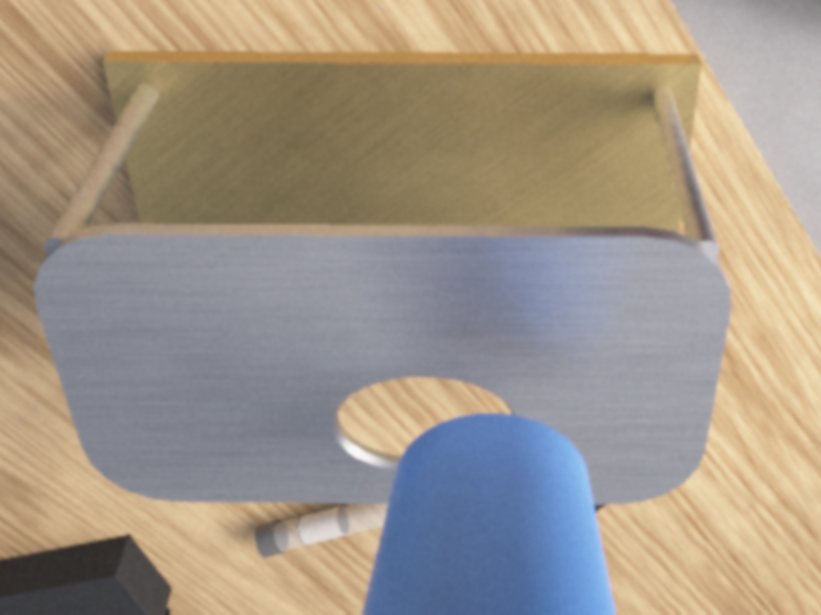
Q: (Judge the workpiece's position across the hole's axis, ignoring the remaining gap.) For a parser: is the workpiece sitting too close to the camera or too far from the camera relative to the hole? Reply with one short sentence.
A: It is too close to the camera.

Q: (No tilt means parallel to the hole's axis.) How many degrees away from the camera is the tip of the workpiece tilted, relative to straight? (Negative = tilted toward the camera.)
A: 27°

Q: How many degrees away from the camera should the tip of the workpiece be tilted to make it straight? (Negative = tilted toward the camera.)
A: -27°

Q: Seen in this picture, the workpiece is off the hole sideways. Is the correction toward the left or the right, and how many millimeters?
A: Toward the left, 13 mm

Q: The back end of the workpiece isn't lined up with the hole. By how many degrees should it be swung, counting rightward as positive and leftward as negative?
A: +2°
